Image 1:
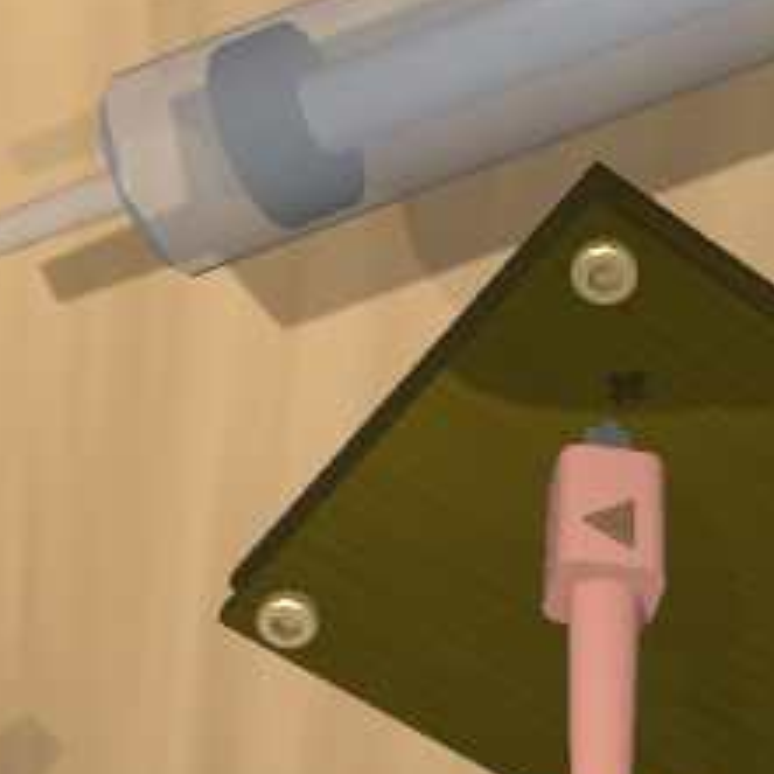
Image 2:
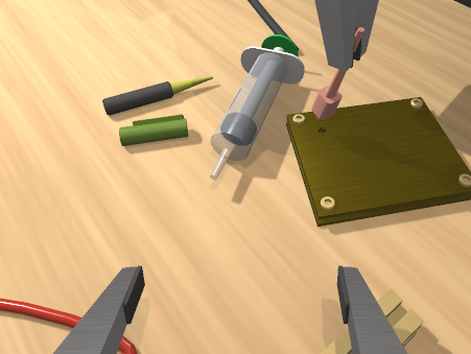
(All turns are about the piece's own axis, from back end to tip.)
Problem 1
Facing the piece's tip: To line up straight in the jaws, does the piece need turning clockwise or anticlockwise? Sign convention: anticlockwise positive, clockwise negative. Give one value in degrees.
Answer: -15
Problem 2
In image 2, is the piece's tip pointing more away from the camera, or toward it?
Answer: Away
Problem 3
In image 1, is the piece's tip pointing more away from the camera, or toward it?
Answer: Away
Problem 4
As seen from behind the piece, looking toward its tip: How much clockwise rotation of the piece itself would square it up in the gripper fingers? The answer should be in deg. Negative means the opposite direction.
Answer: -15
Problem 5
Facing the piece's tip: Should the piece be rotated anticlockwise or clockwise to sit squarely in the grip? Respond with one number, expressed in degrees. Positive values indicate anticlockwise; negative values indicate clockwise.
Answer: -15
